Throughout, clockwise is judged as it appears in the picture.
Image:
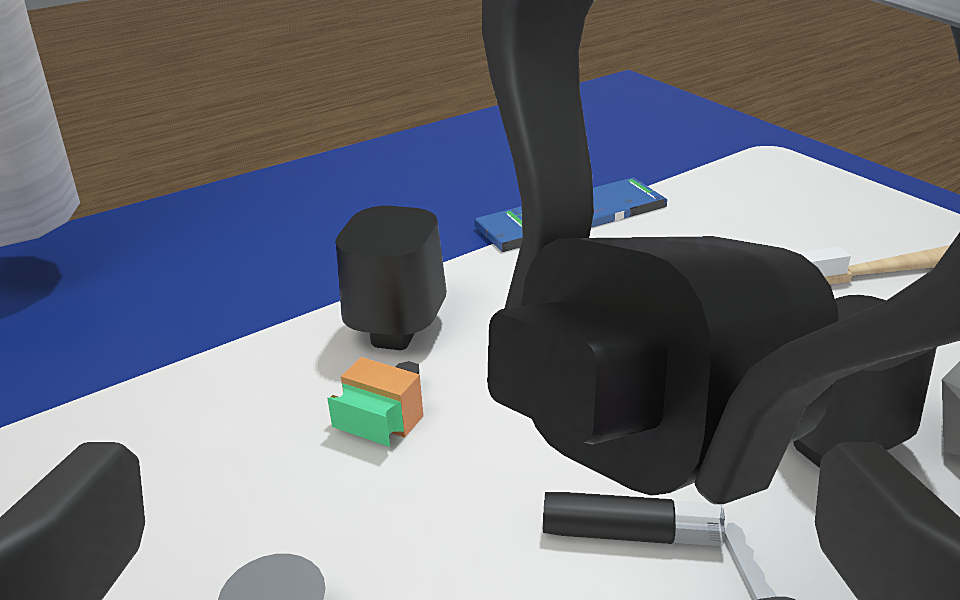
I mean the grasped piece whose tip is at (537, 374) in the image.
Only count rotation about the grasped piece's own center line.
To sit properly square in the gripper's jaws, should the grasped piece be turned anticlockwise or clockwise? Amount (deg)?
clockwise, 19 degrees
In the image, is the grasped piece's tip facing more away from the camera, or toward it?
toward
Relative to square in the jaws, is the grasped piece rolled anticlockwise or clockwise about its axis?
anticlockwise
